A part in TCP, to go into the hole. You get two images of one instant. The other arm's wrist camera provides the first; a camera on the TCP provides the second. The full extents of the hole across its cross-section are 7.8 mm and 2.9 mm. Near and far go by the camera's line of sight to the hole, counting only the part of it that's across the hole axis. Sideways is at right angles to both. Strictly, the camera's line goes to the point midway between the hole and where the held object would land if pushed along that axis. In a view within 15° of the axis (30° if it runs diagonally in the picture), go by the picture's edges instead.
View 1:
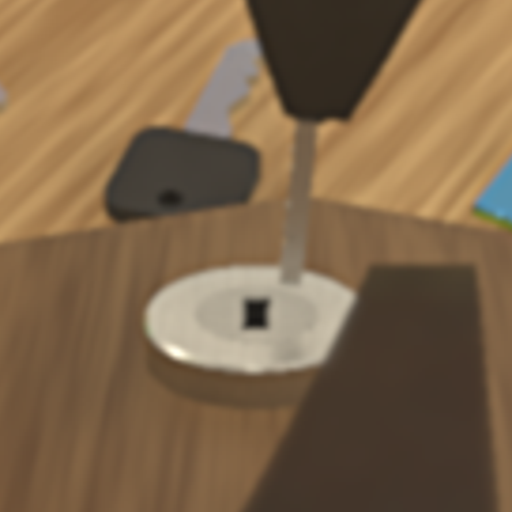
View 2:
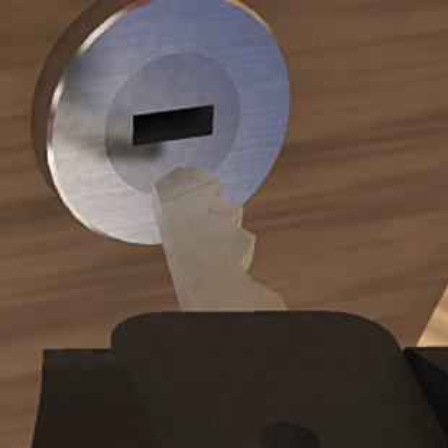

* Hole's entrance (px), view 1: (256, 313)
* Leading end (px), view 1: (290, 278)
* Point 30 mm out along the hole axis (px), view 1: (255, 44)
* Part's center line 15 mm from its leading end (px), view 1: (302, 166)
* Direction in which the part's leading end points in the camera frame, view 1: [-0.12, 0.72, 0.69]
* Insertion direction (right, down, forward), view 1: [-0.04, 0.87, 0.48]
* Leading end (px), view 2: (189, 179)
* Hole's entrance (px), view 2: (173, 125)
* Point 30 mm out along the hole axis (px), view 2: (336, 250)
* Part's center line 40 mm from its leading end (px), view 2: (278, 440)
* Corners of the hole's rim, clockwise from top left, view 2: (132, 115), (214, 104), (212, 134), (132, 146)
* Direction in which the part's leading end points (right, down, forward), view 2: [-0.01, -0.58, 0.81]
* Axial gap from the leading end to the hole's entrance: 4.3 mm
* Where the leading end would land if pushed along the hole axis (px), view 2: (170, 163)
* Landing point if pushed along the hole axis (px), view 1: (290, 314)
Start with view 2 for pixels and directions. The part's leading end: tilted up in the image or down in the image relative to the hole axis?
Up
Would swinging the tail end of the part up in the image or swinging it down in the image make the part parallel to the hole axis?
Up
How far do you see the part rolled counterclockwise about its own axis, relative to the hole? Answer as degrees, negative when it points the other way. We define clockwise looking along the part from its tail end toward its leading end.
-2
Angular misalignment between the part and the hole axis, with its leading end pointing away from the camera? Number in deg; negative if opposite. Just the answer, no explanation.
+8
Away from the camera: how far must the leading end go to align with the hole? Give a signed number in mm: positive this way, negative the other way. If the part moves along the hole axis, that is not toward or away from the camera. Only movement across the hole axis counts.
-2.3
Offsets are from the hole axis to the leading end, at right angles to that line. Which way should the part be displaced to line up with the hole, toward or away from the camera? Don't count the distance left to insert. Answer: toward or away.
toward
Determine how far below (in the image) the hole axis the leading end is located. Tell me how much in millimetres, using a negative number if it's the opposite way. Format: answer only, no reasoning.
+2.8
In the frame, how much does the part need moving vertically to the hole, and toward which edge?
2.8 mm, toward the top edge
